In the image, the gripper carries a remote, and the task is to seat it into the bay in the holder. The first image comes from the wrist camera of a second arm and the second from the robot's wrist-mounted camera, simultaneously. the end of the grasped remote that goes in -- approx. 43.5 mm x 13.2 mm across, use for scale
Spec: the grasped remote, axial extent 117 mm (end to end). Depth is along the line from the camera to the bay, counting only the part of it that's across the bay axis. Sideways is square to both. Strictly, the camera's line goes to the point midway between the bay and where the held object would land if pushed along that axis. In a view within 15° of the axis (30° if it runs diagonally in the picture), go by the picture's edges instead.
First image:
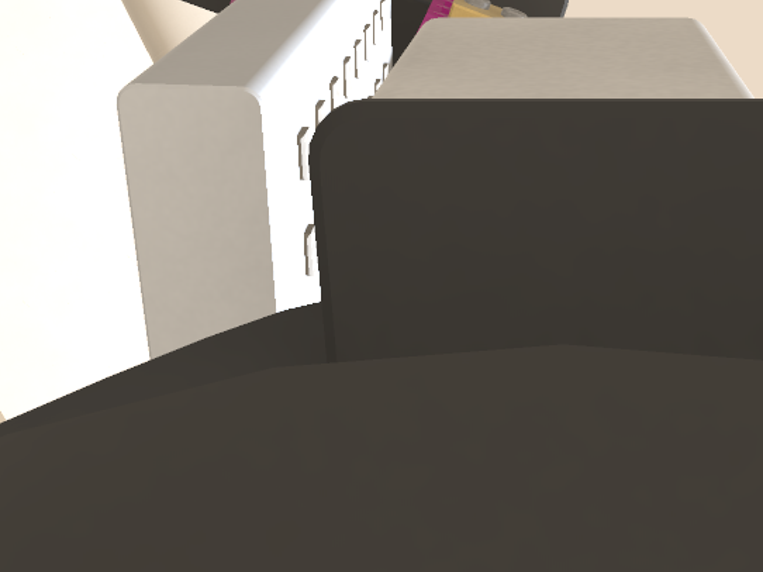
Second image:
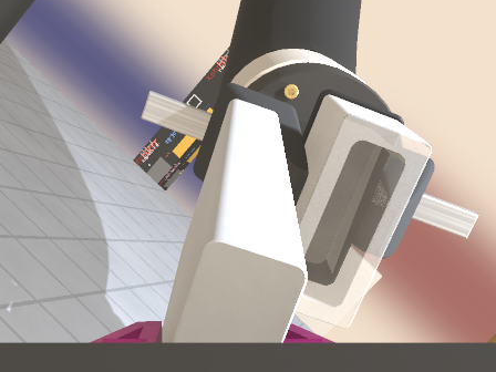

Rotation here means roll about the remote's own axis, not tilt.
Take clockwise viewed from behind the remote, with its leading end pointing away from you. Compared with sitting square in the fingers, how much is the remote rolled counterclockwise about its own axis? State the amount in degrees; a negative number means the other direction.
-18
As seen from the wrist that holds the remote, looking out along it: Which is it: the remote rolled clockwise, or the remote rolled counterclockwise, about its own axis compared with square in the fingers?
clockwise
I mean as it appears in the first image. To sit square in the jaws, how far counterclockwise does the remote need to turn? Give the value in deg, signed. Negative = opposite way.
-18
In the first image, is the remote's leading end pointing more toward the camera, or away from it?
toward
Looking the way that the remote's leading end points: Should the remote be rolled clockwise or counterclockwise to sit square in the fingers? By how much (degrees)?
18° counterclockwise
